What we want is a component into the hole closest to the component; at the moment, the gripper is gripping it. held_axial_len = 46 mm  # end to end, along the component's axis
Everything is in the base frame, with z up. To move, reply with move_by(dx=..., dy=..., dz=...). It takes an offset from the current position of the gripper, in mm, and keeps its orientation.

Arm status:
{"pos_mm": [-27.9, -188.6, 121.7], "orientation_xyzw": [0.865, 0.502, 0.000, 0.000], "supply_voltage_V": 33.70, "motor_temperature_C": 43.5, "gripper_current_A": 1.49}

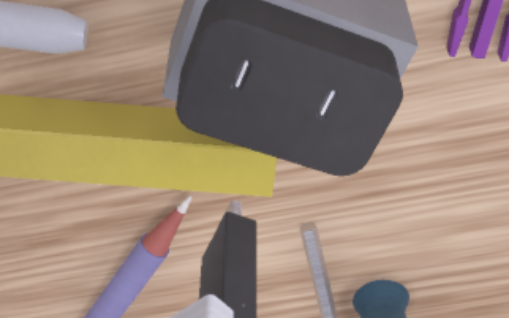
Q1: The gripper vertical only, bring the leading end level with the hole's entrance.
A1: move_by(dx=0.0, dy=0.0, dz=-44.3)

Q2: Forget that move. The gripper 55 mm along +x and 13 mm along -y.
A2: move_by(dx=55.0, dy=-13.0, dz=0.0)
